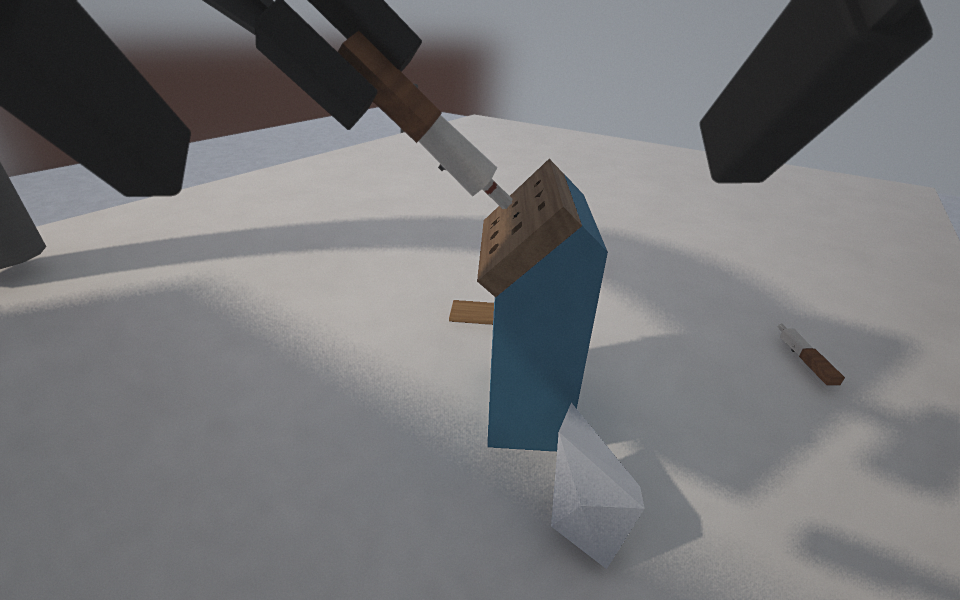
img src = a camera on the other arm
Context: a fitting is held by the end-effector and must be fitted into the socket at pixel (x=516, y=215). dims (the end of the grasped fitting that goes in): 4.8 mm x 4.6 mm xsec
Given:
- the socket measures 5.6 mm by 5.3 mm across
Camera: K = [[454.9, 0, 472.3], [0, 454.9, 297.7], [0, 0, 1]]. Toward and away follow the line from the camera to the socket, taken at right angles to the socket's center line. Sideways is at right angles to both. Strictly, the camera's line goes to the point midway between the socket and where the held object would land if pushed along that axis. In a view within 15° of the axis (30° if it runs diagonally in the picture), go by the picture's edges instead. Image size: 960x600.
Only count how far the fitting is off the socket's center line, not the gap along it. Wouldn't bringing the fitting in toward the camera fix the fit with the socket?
No
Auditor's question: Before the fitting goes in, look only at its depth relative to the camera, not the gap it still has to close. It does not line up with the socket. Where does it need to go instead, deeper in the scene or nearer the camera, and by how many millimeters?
Deeper in the scene, 78.8 mm
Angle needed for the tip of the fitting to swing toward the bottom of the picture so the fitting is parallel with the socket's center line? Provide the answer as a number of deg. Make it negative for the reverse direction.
0
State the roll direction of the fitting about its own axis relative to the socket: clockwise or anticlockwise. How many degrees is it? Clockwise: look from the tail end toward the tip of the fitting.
Unclear from this view: probably between 40° clockwise and 7° clockwise. A closer look or another angle would help.
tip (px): [508, 204]
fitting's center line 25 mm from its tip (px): [455, 153]
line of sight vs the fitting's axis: 75°
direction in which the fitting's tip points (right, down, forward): [0.72, 0.61, 0.33]
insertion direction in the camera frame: [0.72, 0.61, 0.33]
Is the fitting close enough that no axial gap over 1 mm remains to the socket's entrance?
no
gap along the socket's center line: 27.9 mm
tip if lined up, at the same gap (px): [478, 178]
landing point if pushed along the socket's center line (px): [561, 256]
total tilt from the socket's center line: 0°
